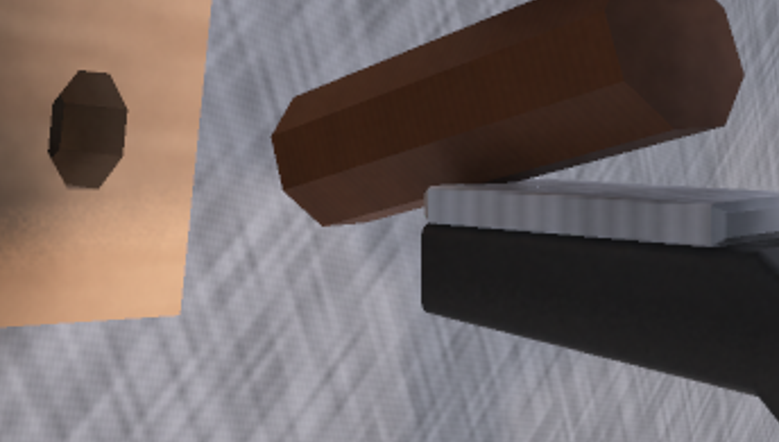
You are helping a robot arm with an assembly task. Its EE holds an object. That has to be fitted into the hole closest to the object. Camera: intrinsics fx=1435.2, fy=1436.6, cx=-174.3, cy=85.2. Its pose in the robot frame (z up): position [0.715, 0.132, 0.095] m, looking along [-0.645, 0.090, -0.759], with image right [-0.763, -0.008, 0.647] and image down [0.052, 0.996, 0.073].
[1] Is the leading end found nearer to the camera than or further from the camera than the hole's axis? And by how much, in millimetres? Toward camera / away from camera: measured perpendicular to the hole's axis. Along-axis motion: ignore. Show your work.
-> Leading end at [329, 159], hole at [88, 130]
Gap along the axis ≈ 22.6 mm
Pushed straight in, it lands at [83, 129]
Its miss has a component of 5.5 px nearer to the camera
Scale that way ≈ 7.6 px/mm
Offset = 5.5 / 7.6 = 0.7 mm
Answer: nearer, 0.7 mm
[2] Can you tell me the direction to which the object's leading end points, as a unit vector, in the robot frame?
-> [-0.28, 0.35, -0.89]
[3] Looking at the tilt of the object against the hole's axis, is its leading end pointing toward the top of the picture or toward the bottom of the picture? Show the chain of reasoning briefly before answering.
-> Leading end at [329, 159]
20 mm back along its center line: [556, 83]
If it were straight, that would be at [626, 196]
The difference has a component of 101.8 px toward the top of the picture
At about 16.53 px/mm, that's 101.8 / 16.53 = 6.2 mm
Its back end leans asin(6.2 / 20) = 18° that way, so its leading end points toward the bottom of the picture
Answer: down
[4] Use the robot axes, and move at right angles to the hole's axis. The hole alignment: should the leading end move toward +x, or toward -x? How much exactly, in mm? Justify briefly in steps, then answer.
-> Move toward the bottom of the picture ≈ 0.0 mm, along [0.15, 0.99, 0.00]
Move further from the camera ≈ 0.7 mm, along [-0.99, 0.15, 0.00]
x: 0.0 × 0.15 + 0.7 × -0.99 = -0.7 mm
Answer: -x, 0.7 mm
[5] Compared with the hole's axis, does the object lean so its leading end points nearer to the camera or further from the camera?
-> further
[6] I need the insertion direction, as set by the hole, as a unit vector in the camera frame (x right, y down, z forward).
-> [-0.65, -0.07, 0.76]
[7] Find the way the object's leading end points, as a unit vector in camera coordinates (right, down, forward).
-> [-0.36, 0.27, 0.89]
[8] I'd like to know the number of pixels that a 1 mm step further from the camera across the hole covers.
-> 7.6
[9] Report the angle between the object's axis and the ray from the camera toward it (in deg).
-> 43 degrees
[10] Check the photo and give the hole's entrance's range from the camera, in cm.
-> 12.3 cm
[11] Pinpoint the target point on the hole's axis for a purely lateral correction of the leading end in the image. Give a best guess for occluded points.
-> [334, 160]
